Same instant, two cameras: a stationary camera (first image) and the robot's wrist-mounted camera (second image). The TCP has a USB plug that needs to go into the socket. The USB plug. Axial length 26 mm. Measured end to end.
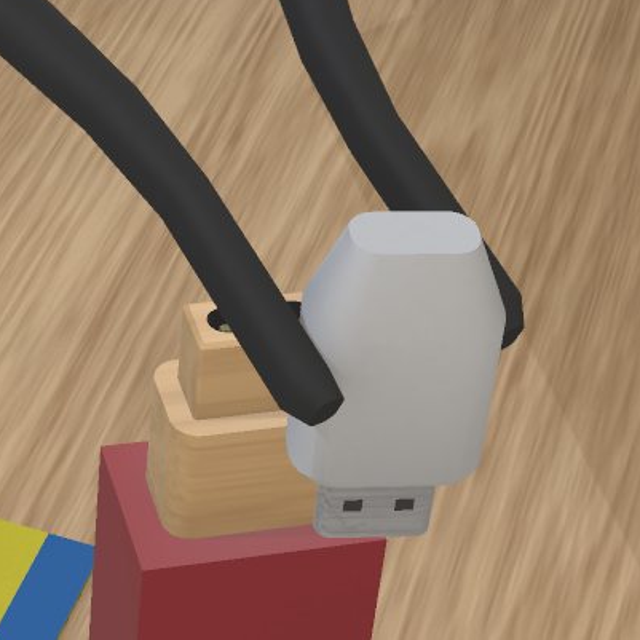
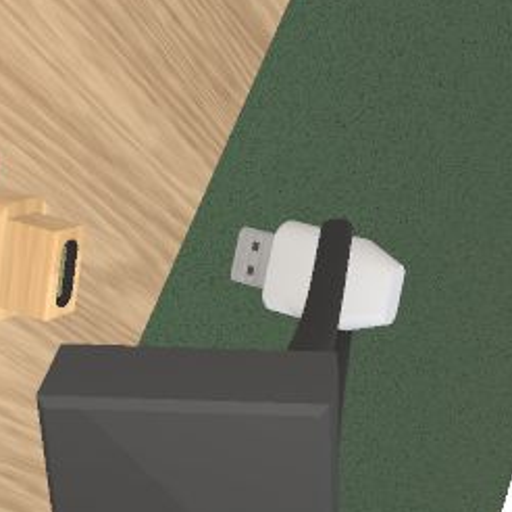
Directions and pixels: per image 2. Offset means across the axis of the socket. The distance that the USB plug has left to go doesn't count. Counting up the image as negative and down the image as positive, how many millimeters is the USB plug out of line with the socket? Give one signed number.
-8.9 mm
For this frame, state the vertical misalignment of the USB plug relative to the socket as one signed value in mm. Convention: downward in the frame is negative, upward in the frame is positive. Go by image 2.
+8.9 mm
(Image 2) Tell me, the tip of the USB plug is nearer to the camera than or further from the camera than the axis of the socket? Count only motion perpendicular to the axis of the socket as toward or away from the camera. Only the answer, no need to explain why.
further
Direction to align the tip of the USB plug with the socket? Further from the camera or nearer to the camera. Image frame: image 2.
nearer
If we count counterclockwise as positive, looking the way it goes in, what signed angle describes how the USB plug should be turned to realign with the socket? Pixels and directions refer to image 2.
8°
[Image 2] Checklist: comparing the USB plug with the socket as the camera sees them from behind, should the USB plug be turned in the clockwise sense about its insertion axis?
No
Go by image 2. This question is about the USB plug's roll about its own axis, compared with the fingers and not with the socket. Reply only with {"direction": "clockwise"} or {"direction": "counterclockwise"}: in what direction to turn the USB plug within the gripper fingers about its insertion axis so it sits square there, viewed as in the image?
{"direction": "counterclockwise"}
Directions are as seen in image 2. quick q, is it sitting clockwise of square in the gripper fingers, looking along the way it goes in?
yes
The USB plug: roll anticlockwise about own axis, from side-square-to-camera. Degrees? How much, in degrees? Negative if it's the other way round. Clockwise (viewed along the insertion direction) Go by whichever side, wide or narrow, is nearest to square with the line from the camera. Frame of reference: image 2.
9
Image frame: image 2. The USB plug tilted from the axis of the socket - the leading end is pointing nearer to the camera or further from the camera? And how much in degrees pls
0°
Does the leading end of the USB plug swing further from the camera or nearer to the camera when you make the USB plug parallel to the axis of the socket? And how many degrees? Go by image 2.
0°
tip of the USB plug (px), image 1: [370, 527]
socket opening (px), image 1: [260, 316]
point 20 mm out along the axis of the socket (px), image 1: [281, 117]
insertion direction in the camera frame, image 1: [-0.04, 0.81, 0.59]
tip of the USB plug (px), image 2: [238, 253]
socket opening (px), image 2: [66, 273]
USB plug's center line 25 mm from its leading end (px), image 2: [387, 293]
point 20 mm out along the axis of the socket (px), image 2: [199, 311]
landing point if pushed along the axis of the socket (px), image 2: [200, 242]
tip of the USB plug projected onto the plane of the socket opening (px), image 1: [360, 595]
